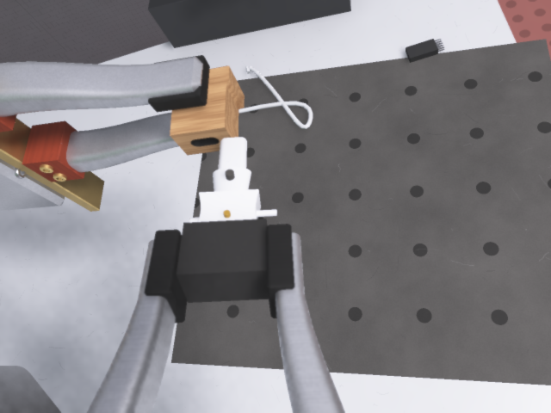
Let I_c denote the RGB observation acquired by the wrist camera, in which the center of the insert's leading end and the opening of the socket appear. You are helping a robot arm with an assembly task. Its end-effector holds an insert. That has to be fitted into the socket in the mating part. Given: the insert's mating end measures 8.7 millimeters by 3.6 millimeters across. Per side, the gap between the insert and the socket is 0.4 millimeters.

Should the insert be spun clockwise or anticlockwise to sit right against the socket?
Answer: anticlockwise
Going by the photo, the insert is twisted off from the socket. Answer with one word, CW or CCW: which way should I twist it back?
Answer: CCW
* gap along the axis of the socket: 1 mm
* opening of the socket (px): [204, 142]
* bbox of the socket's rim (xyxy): [191, 137, 218, 146]
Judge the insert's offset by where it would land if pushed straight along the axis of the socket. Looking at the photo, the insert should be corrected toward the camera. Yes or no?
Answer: No
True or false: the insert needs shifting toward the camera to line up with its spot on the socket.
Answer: False
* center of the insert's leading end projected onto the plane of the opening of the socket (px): [233, 137]
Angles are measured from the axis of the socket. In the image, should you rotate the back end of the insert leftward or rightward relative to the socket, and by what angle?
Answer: Rightward, 1.9°
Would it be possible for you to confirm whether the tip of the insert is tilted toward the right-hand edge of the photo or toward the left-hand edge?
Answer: It is tilted toward the right-hand edge.
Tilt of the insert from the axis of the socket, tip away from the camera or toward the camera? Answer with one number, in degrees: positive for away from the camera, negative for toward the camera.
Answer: 17.6
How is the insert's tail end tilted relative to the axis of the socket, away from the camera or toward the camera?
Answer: toward
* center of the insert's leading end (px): [233, 141]
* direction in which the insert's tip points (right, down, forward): [-0.02, -0.76, 0.65]
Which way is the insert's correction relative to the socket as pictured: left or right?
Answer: Left
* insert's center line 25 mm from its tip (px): [230, 199]
